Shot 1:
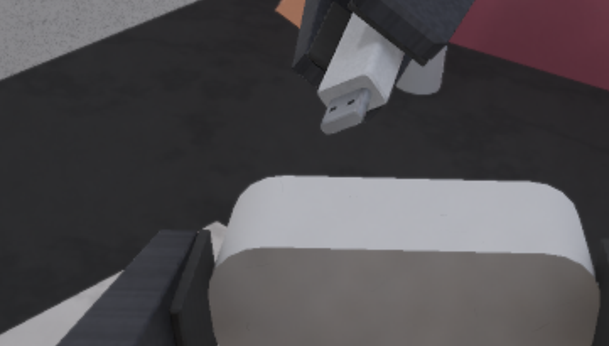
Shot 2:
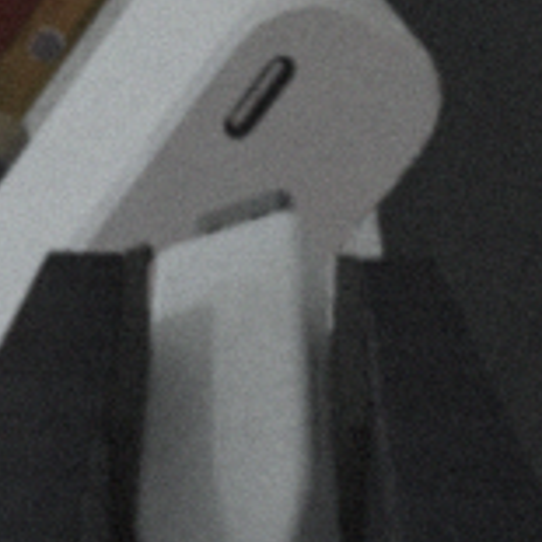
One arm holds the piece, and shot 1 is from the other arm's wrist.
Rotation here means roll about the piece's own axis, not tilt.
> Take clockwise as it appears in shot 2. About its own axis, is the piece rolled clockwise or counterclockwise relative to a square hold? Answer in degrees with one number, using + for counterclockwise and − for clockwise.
22
